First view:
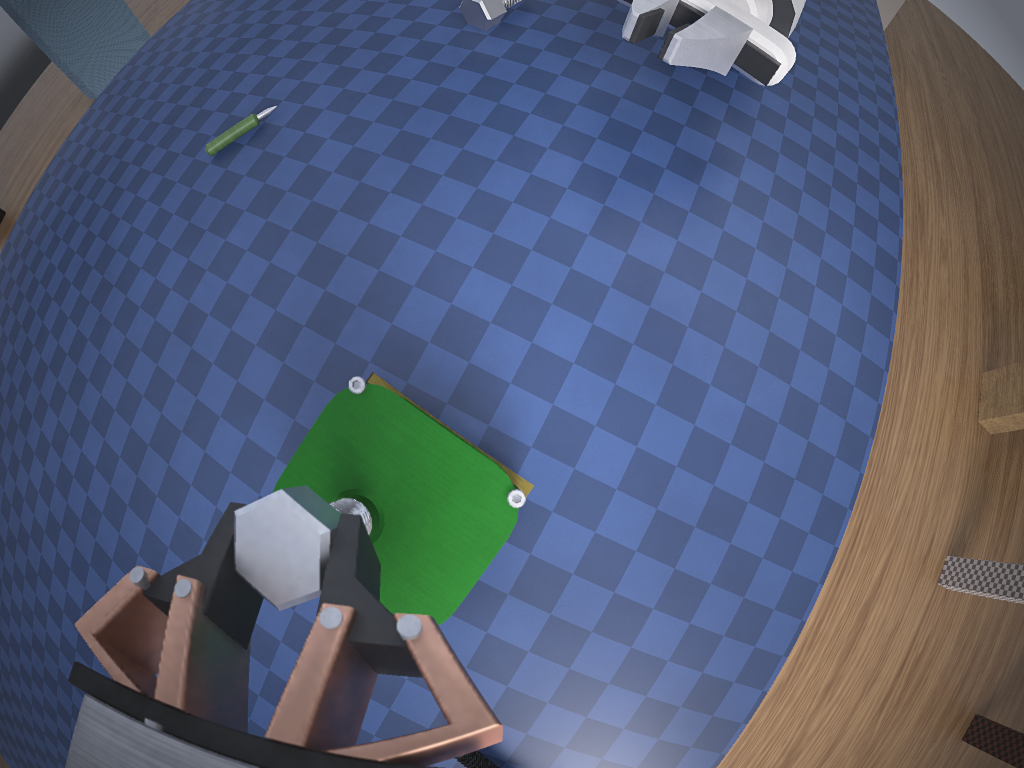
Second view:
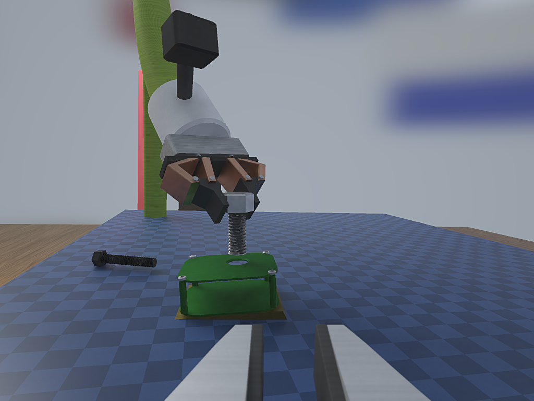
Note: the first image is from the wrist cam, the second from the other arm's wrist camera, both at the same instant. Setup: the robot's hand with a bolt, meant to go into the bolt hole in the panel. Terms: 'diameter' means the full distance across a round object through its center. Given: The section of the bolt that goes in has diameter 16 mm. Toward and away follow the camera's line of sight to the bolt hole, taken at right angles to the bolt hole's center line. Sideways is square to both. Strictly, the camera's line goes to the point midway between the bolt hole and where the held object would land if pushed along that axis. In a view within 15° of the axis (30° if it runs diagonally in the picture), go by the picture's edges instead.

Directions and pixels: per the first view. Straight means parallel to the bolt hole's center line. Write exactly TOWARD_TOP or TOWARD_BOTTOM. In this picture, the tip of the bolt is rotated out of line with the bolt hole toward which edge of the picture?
TOWARD_BOTTOM
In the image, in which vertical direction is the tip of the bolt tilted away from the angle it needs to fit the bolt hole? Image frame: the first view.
Down
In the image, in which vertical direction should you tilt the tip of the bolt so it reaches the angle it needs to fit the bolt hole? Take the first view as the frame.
Up
